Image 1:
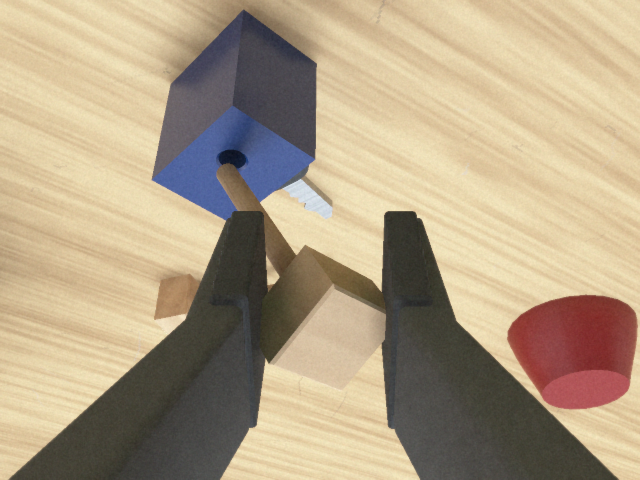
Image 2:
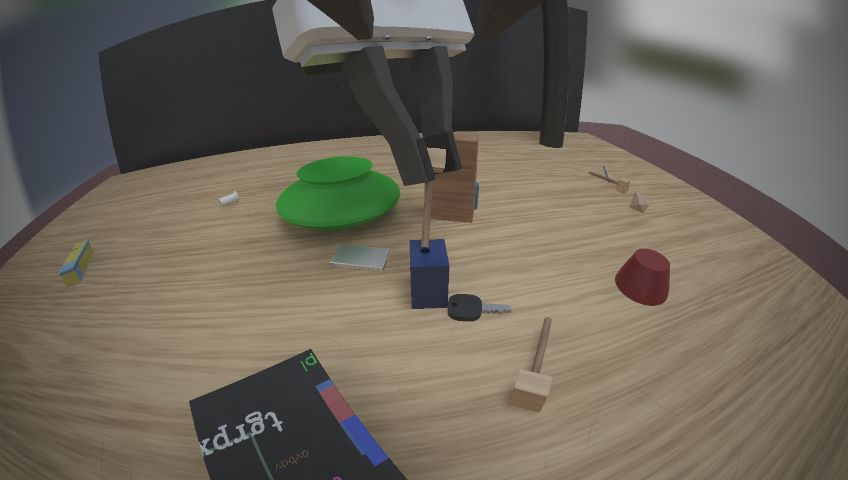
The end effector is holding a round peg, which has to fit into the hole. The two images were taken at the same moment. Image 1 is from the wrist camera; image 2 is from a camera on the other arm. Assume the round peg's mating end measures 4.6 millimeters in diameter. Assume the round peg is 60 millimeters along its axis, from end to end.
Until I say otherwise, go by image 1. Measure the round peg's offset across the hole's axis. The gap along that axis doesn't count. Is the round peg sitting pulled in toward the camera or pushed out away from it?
Pushed out away from the camera, 0.7 mm.
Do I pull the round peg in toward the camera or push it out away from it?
Pull it in toward the camera, 0.7 mm.
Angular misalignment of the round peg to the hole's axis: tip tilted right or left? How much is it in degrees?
left, 20°
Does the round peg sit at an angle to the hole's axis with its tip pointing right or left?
left
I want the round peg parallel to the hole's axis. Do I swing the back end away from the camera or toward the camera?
away
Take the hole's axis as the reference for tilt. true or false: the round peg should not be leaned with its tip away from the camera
true
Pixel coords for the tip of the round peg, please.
(226, 173)
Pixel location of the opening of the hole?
(232, 161)
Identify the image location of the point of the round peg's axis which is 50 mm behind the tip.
(314, 306)
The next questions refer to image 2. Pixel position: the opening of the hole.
(425, 250)
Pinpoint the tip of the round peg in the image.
(424, 246)
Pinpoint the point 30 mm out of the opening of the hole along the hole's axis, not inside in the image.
(425, 206)
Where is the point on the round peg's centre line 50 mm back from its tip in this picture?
(430, 166)
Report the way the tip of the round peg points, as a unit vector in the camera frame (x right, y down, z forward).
[-0.07, 1.00, 0.01]
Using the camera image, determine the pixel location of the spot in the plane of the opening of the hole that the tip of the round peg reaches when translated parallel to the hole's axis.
(424, 251)
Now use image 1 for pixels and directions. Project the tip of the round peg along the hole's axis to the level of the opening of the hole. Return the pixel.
(227, 162)
